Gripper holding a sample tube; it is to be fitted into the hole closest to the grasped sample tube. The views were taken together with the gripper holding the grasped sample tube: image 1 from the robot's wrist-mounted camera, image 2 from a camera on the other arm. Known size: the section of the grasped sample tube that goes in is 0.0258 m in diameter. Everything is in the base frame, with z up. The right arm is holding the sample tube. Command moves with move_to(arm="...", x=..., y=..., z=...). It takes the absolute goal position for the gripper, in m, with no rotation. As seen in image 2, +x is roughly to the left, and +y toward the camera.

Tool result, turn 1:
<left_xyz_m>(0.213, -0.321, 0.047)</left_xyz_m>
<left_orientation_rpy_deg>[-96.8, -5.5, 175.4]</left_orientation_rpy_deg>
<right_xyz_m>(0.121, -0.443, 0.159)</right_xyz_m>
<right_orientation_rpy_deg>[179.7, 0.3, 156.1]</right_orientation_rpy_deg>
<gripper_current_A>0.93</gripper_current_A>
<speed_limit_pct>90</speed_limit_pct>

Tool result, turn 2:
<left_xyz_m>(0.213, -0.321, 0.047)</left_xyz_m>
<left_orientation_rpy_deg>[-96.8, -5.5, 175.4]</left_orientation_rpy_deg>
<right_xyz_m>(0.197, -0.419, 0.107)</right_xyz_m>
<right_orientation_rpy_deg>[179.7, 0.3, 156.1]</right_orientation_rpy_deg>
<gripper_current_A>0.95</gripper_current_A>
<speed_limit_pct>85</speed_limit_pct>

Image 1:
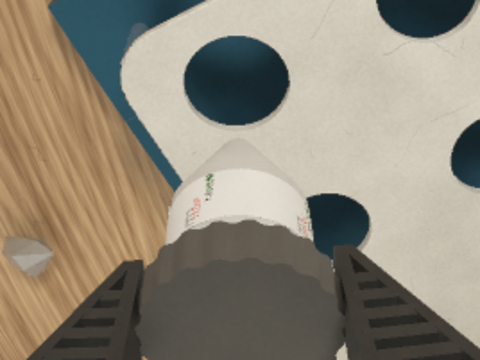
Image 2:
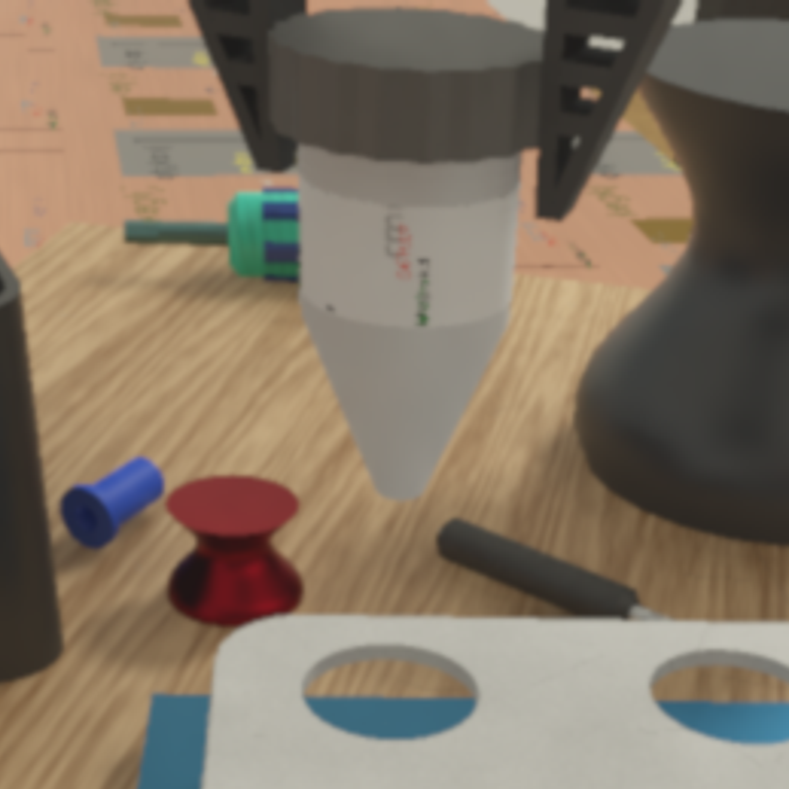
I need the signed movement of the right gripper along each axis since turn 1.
(0.076, 0.024, -0.052)
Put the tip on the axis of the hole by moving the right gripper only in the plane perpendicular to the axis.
move_to(arm="right", x=0.197, y=-0.419, z=0.107)
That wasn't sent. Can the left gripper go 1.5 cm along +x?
move_to(arm="left", x=0.228, y=-0.321, z=0.047)
